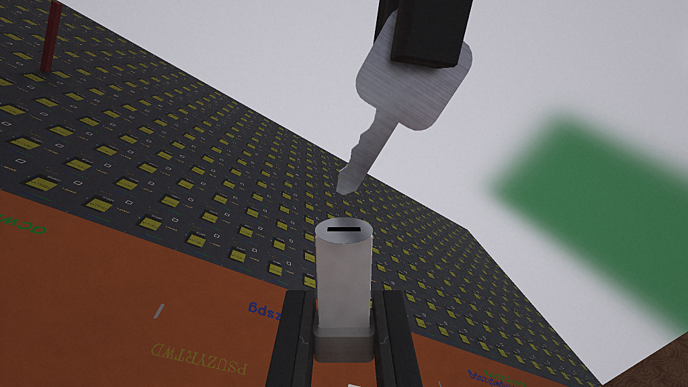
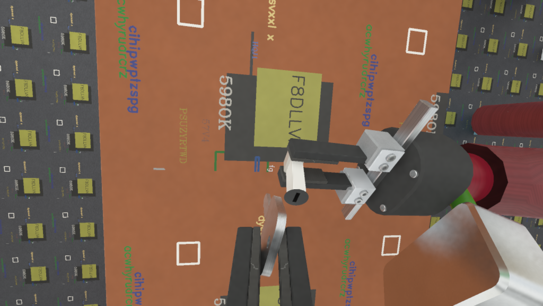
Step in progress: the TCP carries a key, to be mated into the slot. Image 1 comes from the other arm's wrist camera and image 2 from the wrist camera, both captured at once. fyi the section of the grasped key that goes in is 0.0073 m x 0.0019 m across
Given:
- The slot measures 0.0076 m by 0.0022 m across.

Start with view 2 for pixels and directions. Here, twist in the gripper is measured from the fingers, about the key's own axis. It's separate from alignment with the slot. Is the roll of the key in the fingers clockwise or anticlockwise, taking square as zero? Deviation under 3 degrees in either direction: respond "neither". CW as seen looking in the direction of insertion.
clockwise
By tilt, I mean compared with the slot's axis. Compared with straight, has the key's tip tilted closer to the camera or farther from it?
Farther from the camera.
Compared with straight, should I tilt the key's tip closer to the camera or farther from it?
Closer to the camera.
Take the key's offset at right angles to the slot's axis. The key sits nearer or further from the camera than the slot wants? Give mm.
Nearer, 3.1 mm.
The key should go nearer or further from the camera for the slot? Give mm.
Further, 3.1 mm.
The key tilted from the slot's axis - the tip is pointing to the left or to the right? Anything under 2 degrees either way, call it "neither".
left
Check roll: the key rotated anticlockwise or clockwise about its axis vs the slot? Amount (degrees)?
2 degrees clockwise
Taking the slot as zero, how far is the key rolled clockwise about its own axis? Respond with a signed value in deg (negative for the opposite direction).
+2
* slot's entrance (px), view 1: (344, 229)
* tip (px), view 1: (339, 192)
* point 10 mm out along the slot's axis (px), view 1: (344, 188)
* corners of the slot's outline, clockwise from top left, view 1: (327, 227), (360, 227), (360, 231), (327, 231)
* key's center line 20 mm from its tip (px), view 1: (377, 129)
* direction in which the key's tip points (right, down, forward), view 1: [-0.50, 0.82, 0.28]
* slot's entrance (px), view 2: (296, 197)
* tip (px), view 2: (266, 198)
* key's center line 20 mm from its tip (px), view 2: (268, 214)
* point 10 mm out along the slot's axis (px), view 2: (297, 212)
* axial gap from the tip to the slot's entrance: 3.4 mm
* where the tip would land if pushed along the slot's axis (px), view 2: (266, 193)
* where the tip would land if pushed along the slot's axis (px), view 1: (339, 203)
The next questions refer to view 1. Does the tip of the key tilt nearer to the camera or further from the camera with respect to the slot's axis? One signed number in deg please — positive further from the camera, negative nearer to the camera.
0
